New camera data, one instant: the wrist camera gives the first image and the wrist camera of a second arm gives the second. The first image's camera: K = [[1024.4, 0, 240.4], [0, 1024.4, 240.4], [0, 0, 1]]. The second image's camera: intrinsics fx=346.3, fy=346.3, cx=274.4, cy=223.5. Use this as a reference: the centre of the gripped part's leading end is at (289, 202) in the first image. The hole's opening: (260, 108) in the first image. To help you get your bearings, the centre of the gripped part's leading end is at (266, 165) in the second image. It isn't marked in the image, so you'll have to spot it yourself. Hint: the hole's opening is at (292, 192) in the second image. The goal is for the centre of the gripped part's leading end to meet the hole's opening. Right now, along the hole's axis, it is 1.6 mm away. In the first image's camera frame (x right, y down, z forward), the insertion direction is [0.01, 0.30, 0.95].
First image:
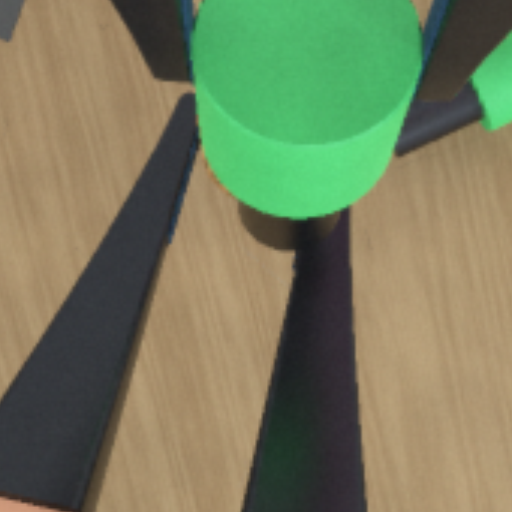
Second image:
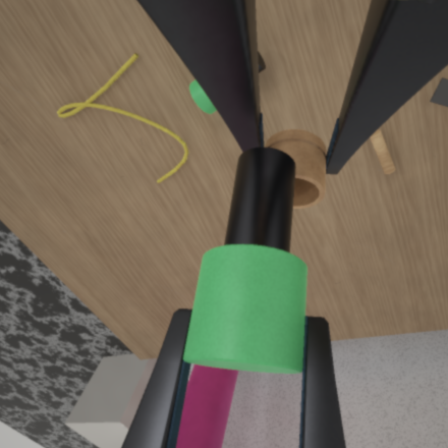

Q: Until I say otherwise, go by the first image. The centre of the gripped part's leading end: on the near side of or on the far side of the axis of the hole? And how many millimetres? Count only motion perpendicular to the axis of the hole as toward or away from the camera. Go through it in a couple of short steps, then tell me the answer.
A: The first image: tip at (289, 202), hole at (260, 108)
The second image: tip at (266, 165), hole at (292, 192)
Let g be the gap along the axis, d the offset away from the first image's camera, and s the offset to the right in the first image
s ≈ 7.3 mm
In the first image it looks -19.1 mm out along the axis: 0.42 g + 0.91 d - 0.04 s = -19.1
In the second image it looks -9.3 mm out along the axis: 0.85 g + 0.52 d + 0.07 s = -9.3
Solving: g = 1.5 mm, d = -21.4 mm
=> near side, 21.4 mm
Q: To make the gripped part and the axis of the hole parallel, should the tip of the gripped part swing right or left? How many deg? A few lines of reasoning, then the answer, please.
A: Tip at (289, 202)
50 mm back along its center line: (300, 97)
If it were straight, that would be at (300, 97)
The difference has a component of 0.0 px left
At about 6.21 px/mm, that's 0.0 / 6.21 = 0.0 mm
Its back end leans asin(0.0 / 50) = 0° that way
=> 0°
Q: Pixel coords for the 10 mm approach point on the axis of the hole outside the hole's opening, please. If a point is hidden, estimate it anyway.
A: (261, 88)
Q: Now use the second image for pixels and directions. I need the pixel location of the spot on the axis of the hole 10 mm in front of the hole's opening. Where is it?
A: (290, 213)
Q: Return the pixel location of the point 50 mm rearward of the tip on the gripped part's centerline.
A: (251, 299)
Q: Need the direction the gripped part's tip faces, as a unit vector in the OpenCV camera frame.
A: [0.09, -0.89, 0.44]
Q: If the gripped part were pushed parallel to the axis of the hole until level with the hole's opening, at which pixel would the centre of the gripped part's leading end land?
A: (267, 162)
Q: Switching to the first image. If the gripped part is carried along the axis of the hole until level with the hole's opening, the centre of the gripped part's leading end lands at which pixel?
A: (288, 204)
